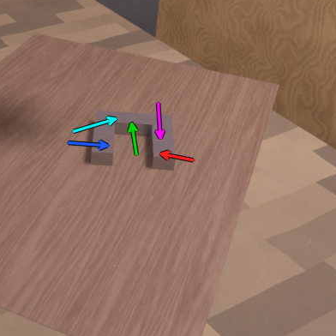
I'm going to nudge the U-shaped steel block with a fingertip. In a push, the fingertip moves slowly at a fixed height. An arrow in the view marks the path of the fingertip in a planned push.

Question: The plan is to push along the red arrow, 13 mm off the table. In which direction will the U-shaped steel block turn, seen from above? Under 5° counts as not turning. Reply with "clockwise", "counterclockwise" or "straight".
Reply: clockwise

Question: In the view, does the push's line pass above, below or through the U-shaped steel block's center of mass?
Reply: Below it

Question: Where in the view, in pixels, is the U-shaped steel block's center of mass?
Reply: (132, 135)

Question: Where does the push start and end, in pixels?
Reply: From (192, 160) to (161, 153)
